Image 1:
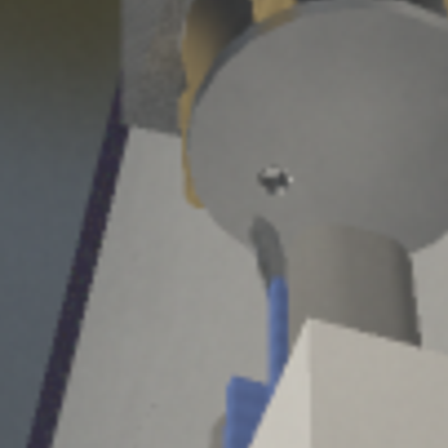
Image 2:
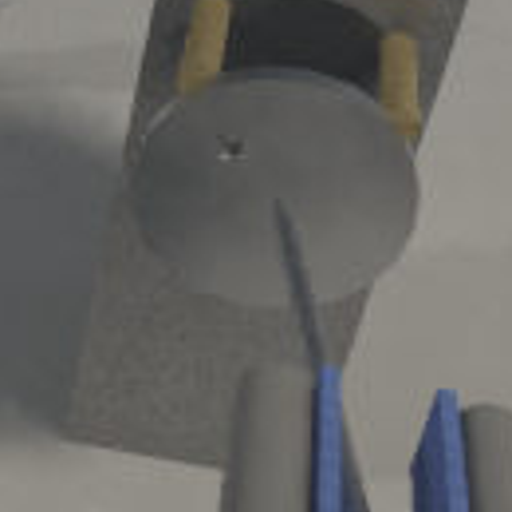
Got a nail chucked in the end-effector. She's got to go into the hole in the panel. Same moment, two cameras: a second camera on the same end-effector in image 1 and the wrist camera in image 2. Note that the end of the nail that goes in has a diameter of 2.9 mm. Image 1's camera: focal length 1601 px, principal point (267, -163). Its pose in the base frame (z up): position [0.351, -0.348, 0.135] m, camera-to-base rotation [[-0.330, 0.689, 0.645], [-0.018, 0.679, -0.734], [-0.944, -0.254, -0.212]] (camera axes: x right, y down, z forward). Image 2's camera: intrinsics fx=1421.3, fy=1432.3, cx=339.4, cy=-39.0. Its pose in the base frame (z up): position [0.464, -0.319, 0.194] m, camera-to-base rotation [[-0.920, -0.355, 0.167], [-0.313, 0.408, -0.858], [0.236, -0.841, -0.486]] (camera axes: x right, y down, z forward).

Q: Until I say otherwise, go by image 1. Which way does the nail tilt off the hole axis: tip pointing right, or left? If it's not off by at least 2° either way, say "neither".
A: Left
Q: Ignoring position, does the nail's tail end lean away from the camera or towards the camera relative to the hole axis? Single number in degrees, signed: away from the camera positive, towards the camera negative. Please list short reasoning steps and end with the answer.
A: If it were straight, the nail would be seen about 40° from end-on
It's seen about 28° from end-on
Its tail end leans 40 - 28 = 12° towards the camera, so its tip points away from the camera
Answer: -12
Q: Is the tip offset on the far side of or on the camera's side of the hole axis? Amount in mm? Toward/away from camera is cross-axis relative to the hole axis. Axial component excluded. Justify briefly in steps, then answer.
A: Image 1: tip at (257, 215), hole at (273, 181)
Image 2: tip at (276, 199), hole at (231, 147)
Let g be the gap along the axis, d the offset away from image 1's camera, and s the offset to the right in image 1
s ≈ -2.3 mm
In image 1 it looks 3.3 mm out along the axis: 0.63 g + 0.78 d + 0.01 s = 3.3
In image 2 it looks 6.0 mm across the axis (right is positive): -0.94 d + 0.34 s = 6.0
Solving: g = 14.2 mm, d = -7.2 mm
Answer: Camera's side, 7.2 mm
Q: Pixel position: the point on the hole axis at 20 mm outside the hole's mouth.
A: (289, 302)
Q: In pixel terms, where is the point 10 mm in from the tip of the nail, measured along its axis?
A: (271, 261)
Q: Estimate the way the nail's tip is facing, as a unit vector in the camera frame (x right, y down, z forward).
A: [-0.15, -0.23, 0.96]
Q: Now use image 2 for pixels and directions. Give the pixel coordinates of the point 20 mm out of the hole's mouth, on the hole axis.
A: (215, 255)
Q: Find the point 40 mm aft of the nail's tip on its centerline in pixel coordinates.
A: (348, 491)
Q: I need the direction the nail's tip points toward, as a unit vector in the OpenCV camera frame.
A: [-0.20, -0.53, 0.82]
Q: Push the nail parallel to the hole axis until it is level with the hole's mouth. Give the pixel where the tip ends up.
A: (284, 124)
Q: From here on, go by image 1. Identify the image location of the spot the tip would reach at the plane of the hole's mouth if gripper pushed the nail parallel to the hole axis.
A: (247, 133)
